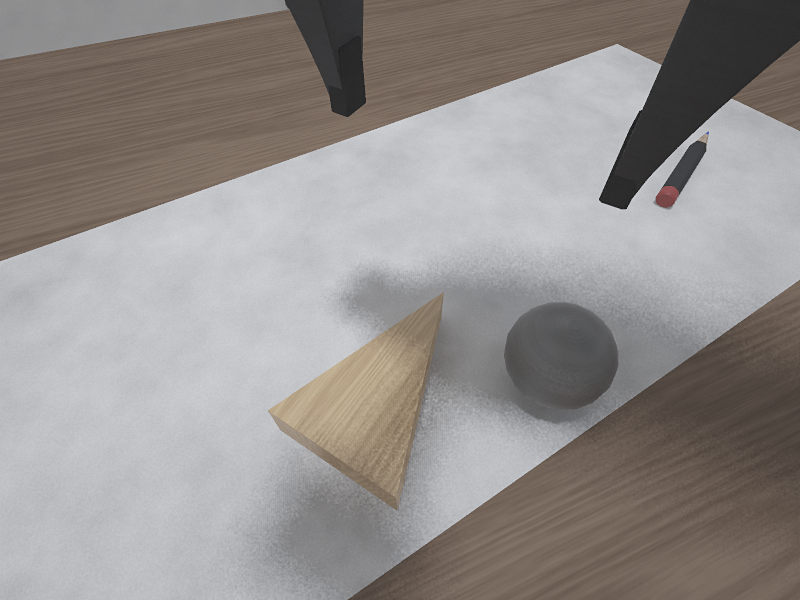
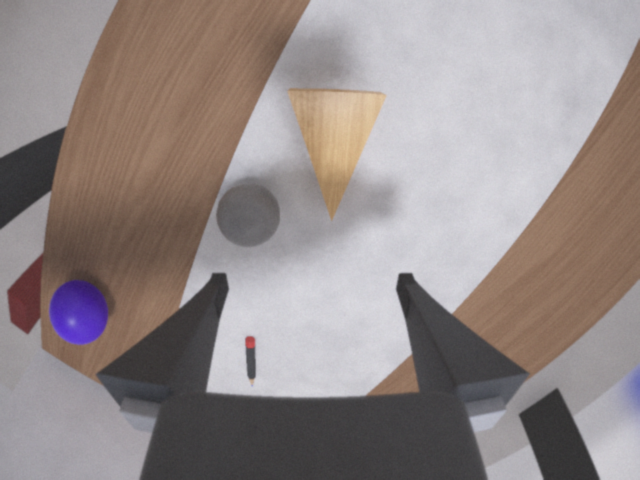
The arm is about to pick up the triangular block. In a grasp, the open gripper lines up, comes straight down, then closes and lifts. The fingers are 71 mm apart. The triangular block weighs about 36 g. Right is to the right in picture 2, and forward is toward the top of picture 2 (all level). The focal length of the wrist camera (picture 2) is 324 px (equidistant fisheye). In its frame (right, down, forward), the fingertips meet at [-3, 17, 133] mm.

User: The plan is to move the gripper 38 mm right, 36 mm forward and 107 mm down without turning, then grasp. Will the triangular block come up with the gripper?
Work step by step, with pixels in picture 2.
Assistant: Open fingertips: [315, 134] and [419, 138]
Their height above the table: 12 mm
Way in: a finger hits the triangular block at [306, 130].
Answer: No
